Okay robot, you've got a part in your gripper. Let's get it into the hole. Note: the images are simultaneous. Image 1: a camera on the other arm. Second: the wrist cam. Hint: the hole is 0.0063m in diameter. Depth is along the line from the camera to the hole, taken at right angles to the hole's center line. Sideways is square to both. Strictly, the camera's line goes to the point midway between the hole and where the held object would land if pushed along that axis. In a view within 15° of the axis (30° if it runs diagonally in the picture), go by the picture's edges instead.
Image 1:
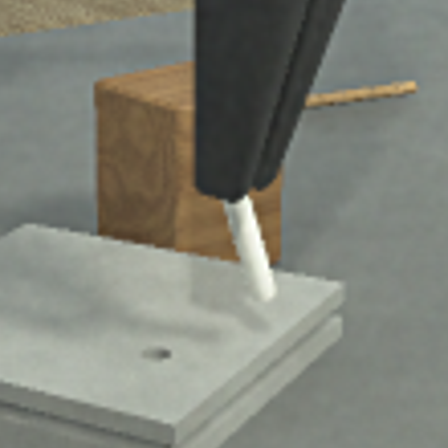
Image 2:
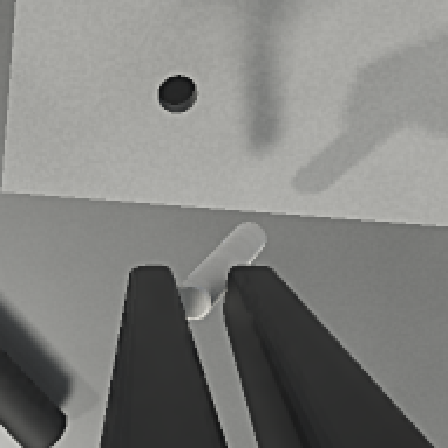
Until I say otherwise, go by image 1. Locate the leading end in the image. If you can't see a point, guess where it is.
[263, 294]

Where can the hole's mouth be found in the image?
[155, 353]

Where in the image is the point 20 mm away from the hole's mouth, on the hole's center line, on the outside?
[155, 265]

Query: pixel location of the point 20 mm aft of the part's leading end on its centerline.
[241, 218]

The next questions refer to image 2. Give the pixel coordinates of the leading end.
[249, 237]

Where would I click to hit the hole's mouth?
[177, 94]

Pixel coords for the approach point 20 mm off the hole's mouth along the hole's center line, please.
[188, 134]

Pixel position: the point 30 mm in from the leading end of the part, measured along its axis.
[202, 289]

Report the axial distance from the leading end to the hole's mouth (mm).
12.5 mm

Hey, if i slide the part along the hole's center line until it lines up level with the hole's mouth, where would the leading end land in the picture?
[240, 208]

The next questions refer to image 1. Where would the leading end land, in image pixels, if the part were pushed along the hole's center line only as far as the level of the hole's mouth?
[262, 349]

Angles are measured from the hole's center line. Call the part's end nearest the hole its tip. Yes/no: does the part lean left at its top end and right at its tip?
yes

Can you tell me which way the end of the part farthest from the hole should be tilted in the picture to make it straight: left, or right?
Right

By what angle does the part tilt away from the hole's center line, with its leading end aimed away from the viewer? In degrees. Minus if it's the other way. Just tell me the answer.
15.6

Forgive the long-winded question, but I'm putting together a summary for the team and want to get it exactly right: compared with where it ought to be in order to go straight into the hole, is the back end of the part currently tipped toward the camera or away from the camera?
Toward

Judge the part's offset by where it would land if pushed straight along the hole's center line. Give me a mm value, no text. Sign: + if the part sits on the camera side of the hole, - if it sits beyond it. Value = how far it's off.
-2.9

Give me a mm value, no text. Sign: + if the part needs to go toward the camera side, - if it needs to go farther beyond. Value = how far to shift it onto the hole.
2.9
